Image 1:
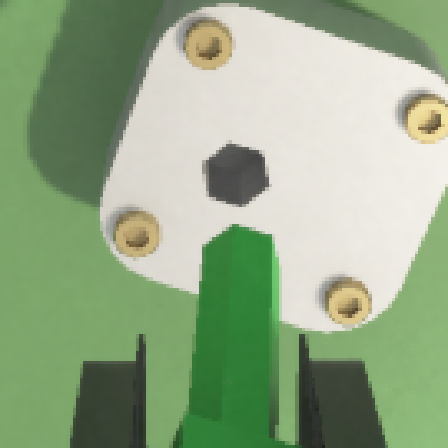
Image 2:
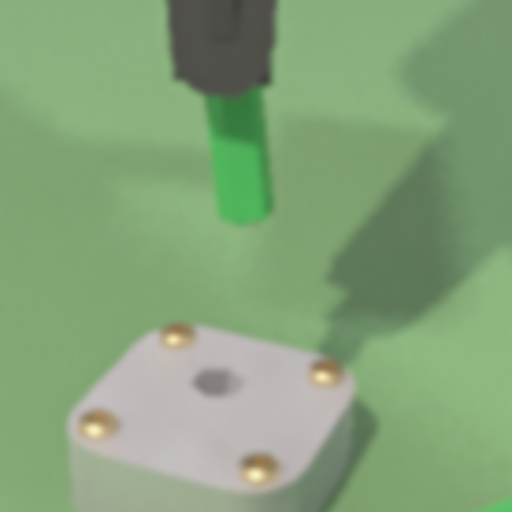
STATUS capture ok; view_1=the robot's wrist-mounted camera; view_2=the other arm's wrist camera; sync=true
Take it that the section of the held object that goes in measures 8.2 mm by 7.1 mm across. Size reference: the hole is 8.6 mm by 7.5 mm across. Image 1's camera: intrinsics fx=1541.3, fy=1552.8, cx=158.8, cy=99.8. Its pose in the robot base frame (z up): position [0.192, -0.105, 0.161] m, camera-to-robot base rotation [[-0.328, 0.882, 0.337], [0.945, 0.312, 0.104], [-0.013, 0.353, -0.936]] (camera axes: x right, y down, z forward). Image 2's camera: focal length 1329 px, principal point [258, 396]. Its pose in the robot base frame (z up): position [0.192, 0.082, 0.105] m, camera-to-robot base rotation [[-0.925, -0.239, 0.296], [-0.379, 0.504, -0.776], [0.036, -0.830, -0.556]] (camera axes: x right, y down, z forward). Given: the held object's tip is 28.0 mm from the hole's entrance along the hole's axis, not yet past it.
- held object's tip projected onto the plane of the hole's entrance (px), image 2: [241, 382]
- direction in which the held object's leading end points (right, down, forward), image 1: [0.08, -0.48, 0.87]
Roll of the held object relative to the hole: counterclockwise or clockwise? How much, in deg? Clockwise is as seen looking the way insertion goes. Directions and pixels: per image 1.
1° counterclockwise
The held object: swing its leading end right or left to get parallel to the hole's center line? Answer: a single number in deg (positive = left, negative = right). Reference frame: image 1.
4
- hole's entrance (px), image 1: [235, 175]
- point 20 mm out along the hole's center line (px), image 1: [242, 250]
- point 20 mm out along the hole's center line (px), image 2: [220, 266]
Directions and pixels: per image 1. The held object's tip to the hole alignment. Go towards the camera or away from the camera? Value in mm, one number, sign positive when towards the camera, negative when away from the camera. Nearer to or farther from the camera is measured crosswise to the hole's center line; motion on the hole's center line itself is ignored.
-3.6
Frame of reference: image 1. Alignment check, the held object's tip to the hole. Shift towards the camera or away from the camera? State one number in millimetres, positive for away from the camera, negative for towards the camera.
3.6
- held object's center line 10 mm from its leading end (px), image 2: [239, 149]
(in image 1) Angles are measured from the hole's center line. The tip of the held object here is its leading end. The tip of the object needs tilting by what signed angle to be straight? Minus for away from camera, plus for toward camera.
-8°
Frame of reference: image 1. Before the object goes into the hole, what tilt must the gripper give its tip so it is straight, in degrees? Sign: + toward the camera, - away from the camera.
-8°
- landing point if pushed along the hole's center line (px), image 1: [233, 147]
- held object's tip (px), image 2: [247, 217]
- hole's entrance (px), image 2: [218, 382]
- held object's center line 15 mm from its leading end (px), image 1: [237, 346]
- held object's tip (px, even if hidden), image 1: [242, 253]
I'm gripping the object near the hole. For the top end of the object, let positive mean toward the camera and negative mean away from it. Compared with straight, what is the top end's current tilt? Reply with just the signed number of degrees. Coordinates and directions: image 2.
-4
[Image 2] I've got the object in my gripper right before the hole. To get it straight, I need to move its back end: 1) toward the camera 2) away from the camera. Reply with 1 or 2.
1
